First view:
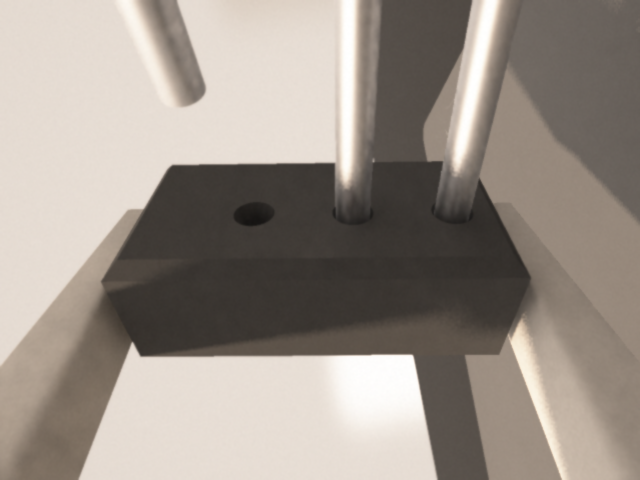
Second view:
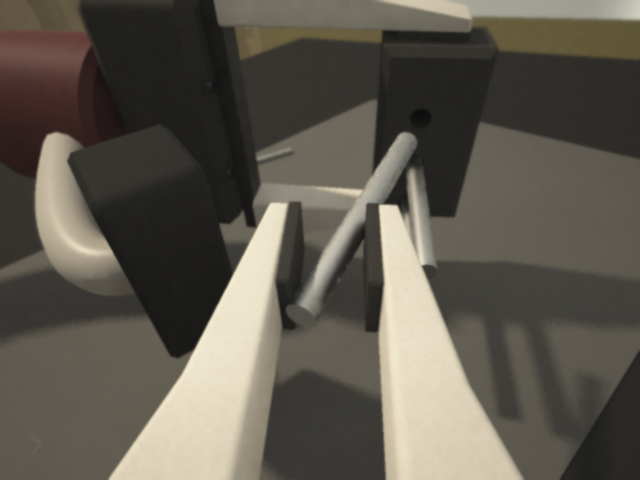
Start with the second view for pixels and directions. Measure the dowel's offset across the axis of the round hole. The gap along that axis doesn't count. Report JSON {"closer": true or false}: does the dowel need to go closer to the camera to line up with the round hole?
{"closer": false}

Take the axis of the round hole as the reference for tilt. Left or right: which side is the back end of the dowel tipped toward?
Left

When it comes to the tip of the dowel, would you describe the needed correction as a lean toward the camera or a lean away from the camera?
Toward

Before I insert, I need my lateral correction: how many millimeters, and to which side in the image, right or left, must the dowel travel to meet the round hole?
4.7 mm, right

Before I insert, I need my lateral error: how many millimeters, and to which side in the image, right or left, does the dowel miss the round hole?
4.7 mm, left
